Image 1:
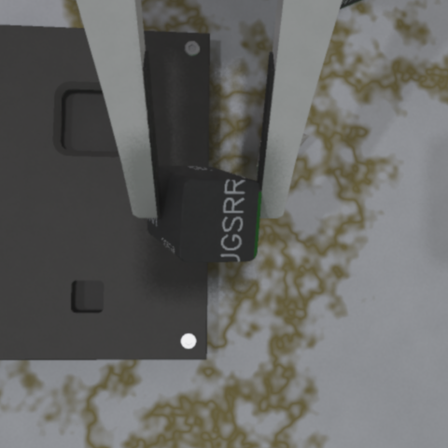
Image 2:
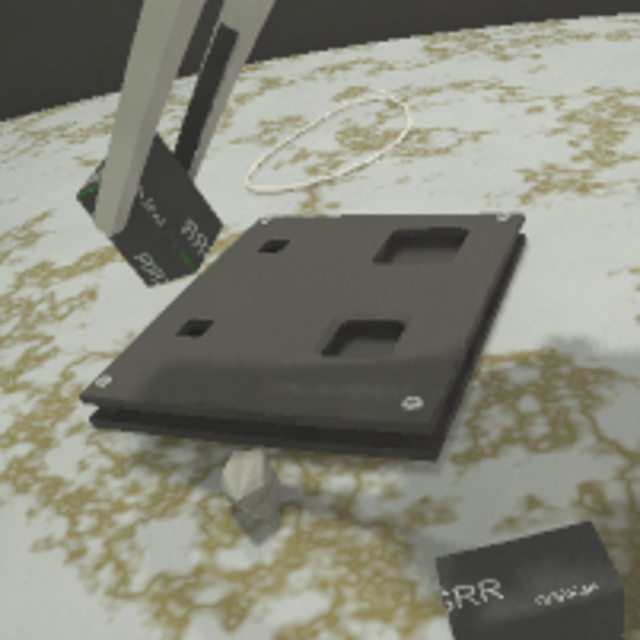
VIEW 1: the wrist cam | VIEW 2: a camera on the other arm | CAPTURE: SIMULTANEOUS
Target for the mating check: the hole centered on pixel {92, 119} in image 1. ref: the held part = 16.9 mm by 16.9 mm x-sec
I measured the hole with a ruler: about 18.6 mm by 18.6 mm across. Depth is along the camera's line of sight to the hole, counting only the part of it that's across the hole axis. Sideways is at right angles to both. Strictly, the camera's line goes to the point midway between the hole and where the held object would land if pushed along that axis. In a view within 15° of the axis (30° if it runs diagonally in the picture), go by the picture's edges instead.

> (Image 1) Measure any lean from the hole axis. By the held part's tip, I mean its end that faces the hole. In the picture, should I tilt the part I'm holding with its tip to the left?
No
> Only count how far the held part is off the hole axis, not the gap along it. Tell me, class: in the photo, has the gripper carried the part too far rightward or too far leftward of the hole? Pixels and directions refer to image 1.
It has carried it too far rightward.
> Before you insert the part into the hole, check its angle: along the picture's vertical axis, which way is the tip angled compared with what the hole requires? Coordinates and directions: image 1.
Up
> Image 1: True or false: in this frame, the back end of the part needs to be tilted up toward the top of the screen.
True
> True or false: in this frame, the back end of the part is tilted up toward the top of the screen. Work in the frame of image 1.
False
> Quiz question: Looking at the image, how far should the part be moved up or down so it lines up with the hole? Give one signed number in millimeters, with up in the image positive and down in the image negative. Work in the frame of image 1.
+28 mm
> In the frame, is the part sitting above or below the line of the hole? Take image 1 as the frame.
Below
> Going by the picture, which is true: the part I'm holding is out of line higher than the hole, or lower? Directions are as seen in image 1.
lower
